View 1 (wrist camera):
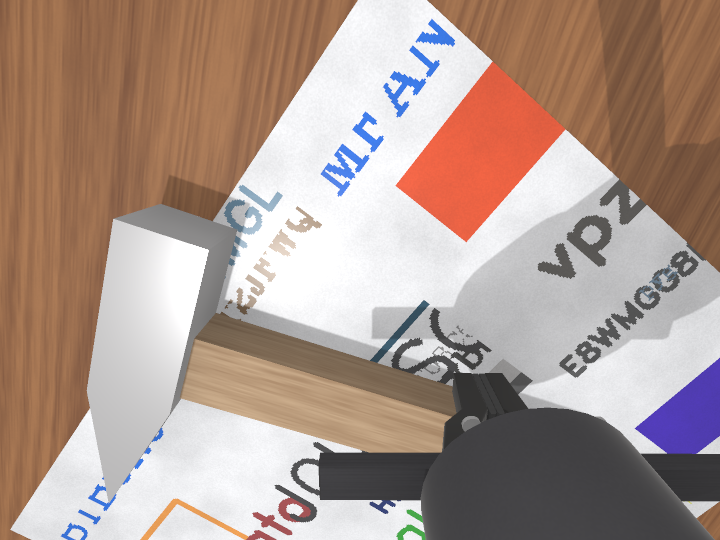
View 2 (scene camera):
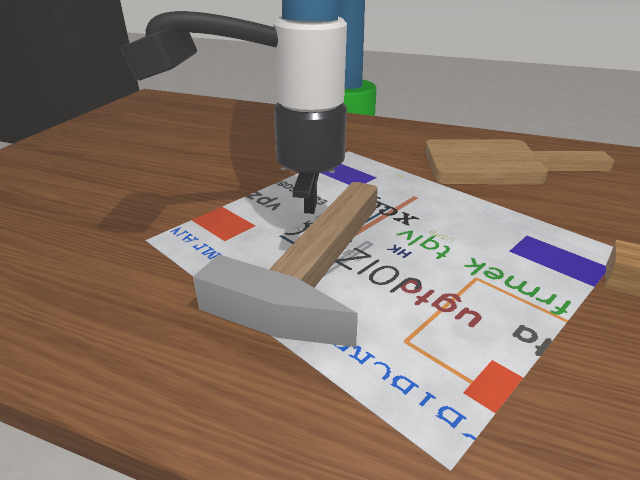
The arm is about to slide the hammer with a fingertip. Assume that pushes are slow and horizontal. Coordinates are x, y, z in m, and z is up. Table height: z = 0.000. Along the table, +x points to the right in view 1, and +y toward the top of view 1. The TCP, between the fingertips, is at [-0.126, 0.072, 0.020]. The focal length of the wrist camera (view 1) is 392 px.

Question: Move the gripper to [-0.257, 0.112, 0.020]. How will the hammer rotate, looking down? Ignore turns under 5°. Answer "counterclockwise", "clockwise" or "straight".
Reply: counterclockwise
